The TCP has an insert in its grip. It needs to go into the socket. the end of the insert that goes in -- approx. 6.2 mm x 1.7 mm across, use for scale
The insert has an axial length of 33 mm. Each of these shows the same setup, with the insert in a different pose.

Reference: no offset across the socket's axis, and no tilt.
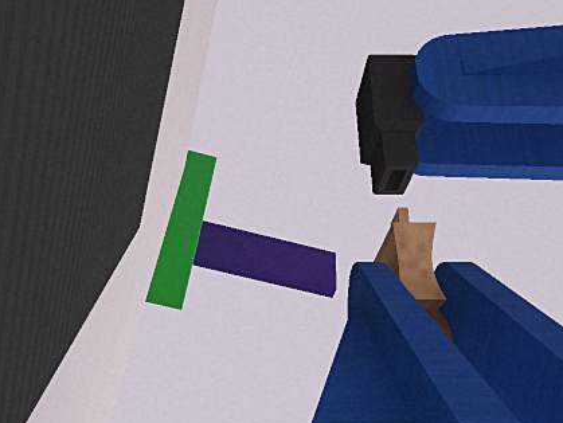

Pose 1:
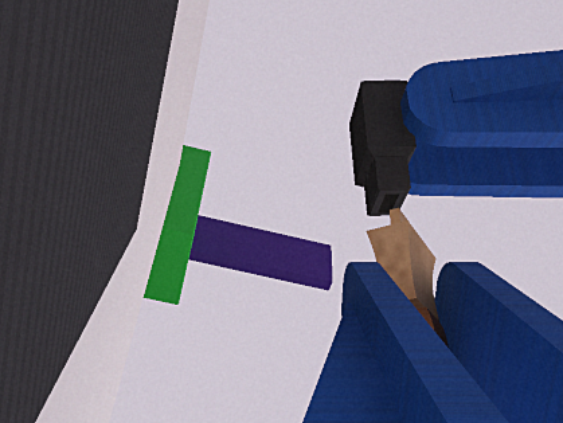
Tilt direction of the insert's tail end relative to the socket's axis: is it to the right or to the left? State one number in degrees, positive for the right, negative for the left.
-1
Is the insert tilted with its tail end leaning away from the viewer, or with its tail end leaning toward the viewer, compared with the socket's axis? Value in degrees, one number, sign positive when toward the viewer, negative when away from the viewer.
+1
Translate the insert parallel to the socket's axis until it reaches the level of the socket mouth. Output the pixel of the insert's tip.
(396, 189)
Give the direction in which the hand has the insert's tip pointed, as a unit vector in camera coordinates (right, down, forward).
[-0.01, -0.94, 0.35]
